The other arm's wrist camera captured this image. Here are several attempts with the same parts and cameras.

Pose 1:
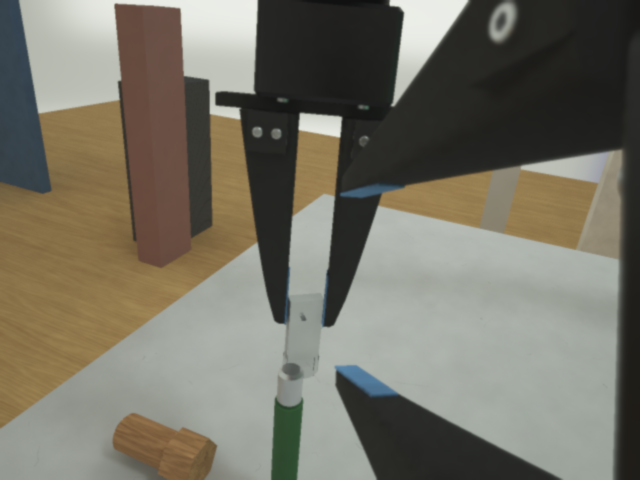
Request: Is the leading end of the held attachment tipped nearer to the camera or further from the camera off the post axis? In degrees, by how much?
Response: Nearer, 2°
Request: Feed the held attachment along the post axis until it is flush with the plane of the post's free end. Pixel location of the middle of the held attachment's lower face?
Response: [300, 369]
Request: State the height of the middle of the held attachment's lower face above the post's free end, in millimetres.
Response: 1.8 mm

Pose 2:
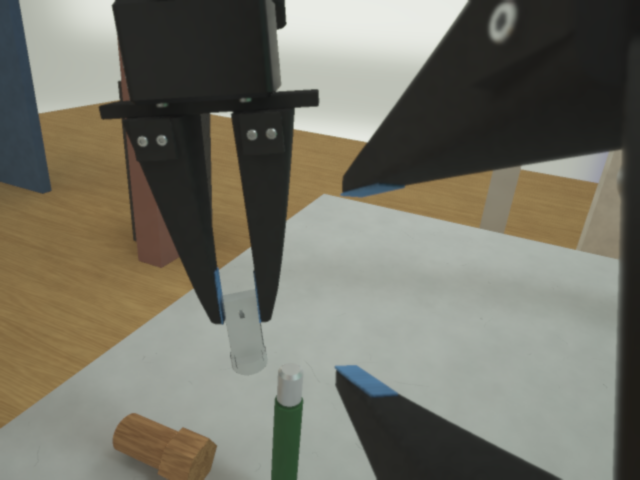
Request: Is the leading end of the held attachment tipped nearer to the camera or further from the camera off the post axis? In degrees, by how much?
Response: Further, 1°
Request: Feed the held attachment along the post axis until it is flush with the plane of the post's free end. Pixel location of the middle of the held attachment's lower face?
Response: [249, 365]
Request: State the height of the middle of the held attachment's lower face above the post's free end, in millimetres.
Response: 1.5 mm

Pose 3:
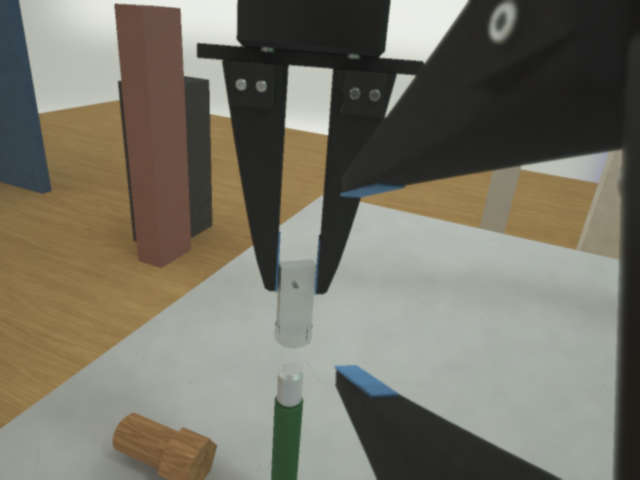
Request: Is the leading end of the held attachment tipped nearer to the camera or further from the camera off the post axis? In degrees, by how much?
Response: 0°
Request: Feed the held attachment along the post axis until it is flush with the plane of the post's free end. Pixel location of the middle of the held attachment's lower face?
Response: [290, 369]
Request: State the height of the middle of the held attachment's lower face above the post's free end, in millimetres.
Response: 21.7 mm

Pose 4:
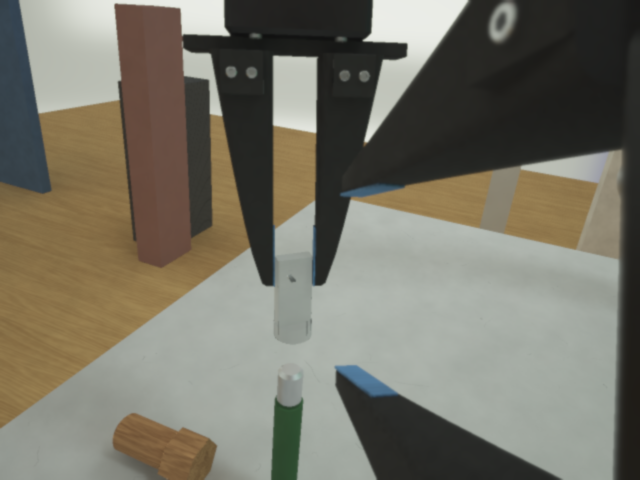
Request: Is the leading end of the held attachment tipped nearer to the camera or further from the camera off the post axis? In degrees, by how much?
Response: Nearer, 4°
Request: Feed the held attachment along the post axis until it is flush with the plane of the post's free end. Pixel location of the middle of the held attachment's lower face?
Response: [290, 373]
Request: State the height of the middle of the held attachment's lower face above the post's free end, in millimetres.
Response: 26.6 mm

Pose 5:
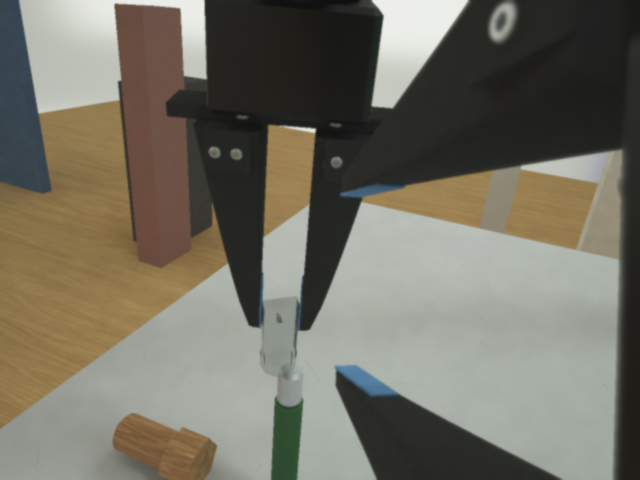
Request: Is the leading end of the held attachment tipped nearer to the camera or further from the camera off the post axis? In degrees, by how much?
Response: Further, 11°
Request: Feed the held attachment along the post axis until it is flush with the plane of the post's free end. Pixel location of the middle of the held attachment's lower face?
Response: [277, 368]
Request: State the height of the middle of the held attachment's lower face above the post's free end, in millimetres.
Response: 4.4 mm

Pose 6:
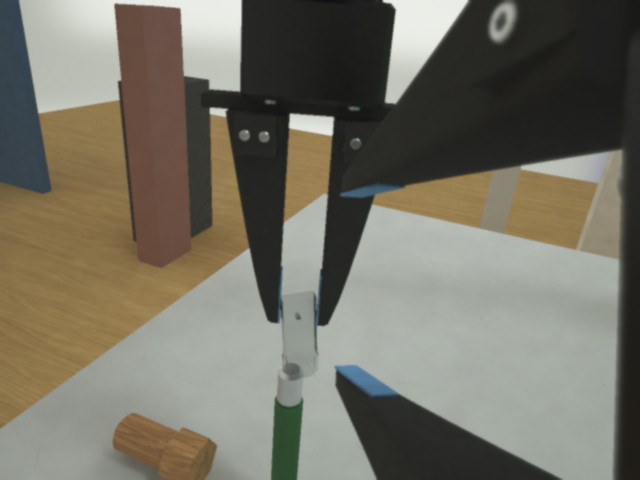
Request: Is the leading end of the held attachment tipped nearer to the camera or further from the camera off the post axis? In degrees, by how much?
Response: Nearer, 3°
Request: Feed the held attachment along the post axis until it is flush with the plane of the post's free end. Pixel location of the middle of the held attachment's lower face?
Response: [300, 371]
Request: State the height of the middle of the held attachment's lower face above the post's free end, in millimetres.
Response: 2.7 mm

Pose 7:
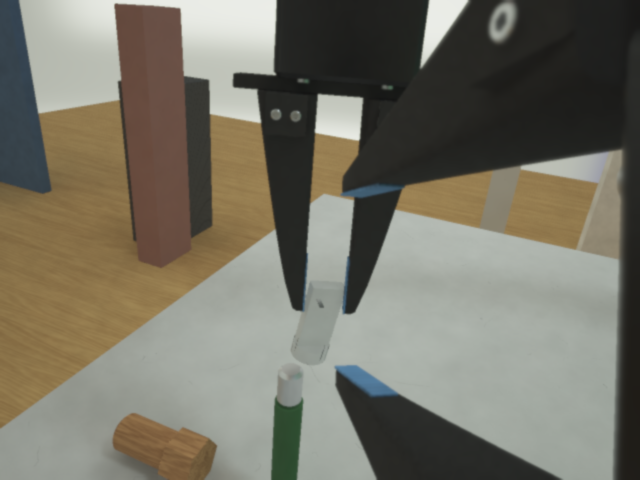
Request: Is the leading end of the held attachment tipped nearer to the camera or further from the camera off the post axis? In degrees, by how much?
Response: 0°
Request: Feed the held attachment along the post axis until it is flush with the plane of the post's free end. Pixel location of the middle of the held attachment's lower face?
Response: [306, 369]
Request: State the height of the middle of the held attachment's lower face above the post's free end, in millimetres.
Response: 11.5 mm

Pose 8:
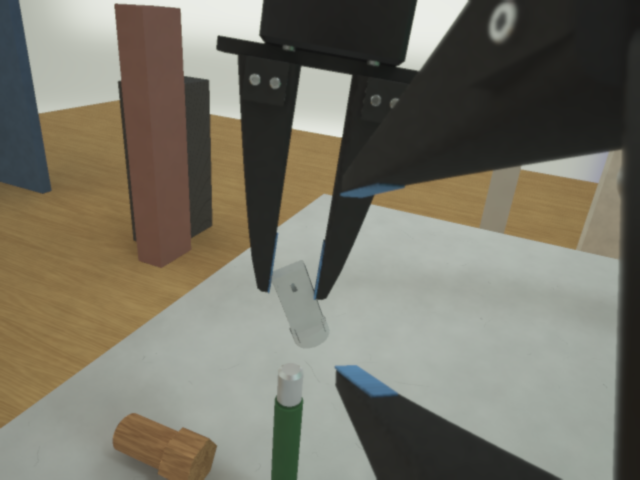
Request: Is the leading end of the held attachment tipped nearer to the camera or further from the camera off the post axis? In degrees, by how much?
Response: Further, 7°
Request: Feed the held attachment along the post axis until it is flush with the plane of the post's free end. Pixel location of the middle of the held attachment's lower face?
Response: [308, 369]
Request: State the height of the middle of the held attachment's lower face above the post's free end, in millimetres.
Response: 23.5 mm
